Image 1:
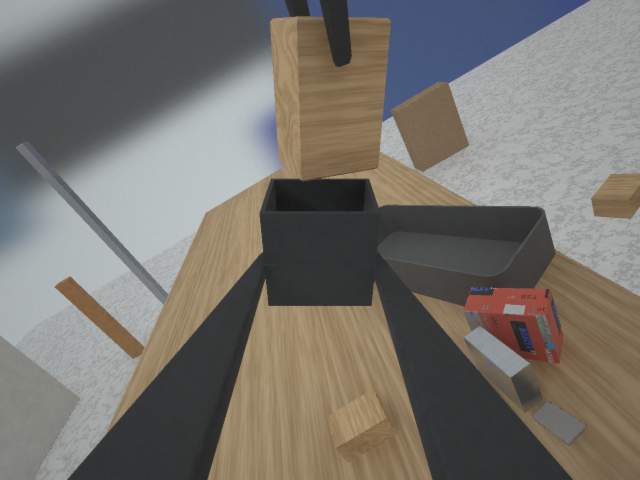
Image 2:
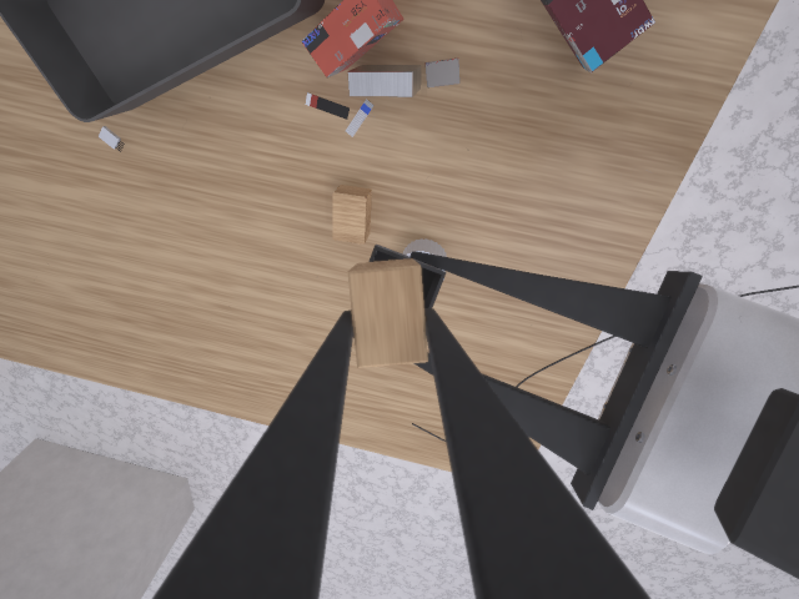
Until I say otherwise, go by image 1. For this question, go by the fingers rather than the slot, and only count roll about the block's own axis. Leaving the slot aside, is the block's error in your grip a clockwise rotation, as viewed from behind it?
No
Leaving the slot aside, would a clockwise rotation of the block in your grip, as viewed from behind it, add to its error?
No
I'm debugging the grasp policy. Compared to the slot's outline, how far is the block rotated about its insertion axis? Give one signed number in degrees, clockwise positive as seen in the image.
-25.5°
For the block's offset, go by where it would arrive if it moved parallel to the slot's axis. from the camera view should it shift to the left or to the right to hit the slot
to the left
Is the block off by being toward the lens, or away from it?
Away from the lens, 4 mm.
